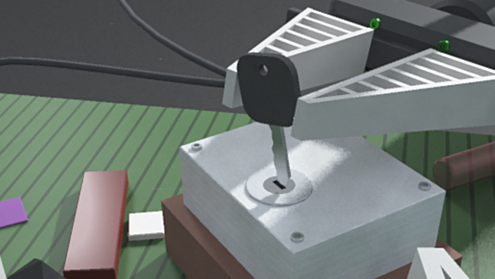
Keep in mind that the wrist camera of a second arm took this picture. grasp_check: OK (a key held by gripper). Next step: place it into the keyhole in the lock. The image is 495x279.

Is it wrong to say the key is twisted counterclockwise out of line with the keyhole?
No
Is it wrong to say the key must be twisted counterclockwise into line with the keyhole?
Yes
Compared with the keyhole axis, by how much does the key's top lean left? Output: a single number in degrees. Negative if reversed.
10
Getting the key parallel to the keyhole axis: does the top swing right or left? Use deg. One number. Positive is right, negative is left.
10
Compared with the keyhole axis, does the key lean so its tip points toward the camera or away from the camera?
toward
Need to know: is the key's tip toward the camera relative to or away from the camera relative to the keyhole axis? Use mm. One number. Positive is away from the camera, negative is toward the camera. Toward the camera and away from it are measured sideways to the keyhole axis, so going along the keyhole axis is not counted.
-2.5
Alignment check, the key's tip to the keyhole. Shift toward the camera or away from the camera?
away
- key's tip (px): [284, 183]
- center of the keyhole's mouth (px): [279, 184]
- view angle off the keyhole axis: 56°
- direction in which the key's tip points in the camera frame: [0.21, 0.86, 0.46]
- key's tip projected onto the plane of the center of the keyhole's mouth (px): [284, 188]
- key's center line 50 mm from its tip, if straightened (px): [287, 59]
